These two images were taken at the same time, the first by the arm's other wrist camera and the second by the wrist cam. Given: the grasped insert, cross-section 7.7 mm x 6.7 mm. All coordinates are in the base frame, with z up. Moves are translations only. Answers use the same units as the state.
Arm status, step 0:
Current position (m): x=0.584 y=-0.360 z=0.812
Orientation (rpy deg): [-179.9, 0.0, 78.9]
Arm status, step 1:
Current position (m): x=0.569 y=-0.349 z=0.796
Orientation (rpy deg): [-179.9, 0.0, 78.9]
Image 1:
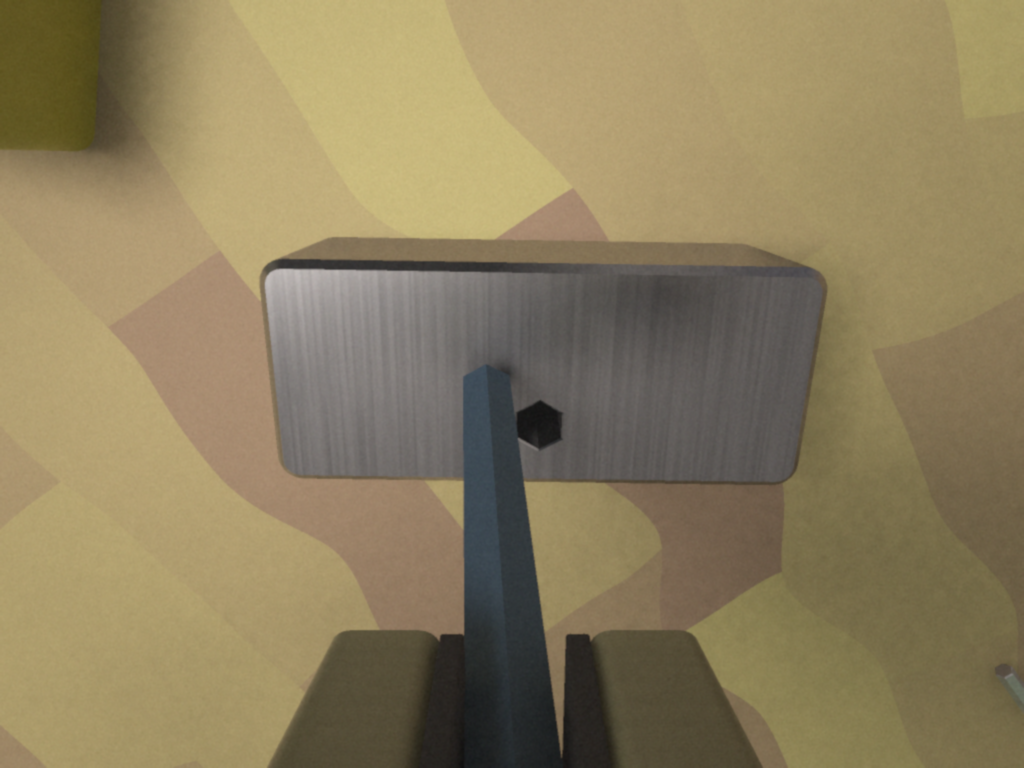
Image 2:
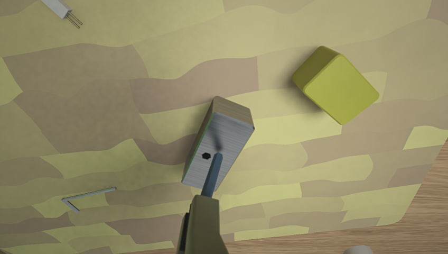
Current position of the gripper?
x=0.569 y=-0.349 z=0.796
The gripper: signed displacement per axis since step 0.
x=-0.015 y=0.011 z=-0.016
